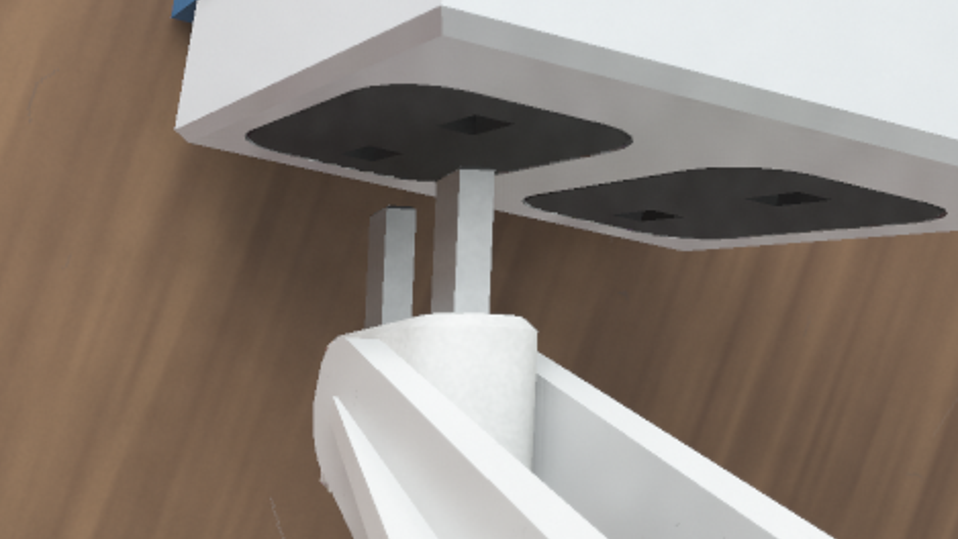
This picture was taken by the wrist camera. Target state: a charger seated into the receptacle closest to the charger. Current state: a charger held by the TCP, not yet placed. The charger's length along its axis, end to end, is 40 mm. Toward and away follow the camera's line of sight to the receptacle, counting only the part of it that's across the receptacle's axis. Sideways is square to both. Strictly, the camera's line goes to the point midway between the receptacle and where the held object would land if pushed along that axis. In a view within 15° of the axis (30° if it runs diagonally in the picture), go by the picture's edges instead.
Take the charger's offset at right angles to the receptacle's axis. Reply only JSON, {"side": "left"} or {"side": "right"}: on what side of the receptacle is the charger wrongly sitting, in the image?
{"side": "right"}
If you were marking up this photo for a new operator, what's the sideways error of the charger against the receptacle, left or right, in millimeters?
Right, 2.0 mm
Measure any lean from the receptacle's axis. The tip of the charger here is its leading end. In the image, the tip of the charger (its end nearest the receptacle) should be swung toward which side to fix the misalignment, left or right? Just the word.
right
